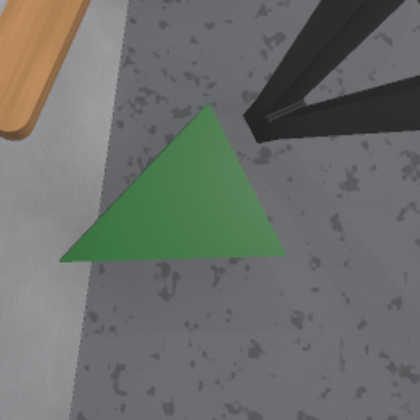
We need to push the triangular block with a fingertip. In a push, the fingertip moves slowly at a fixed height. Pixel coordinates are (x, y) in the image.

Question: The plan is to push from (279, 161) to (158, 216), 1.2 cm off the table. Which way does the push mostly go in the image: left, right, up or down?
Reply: left

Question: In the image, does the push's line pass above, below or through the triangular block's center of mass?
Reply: Through it

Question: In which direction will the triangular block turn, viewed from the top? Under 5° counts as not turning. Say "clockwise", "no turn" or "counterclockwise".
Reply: no turn
